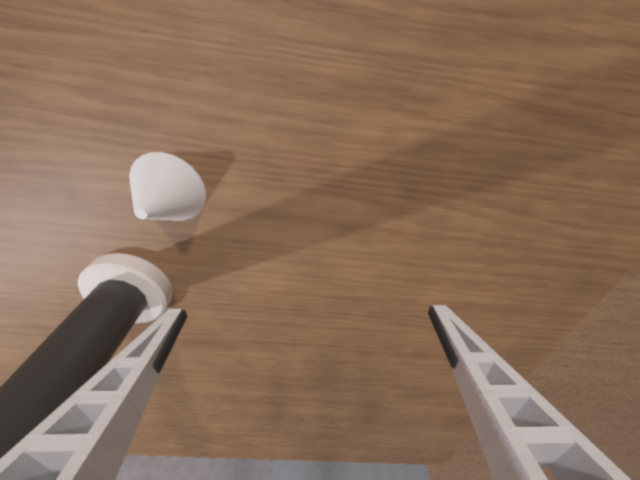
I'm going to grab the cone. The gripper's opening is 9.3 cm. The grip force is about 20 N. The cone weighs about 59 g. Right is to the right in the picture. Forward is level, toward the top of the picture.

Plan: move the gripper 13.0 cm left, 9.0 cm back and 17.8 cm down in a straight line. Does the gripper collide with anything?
Yes.
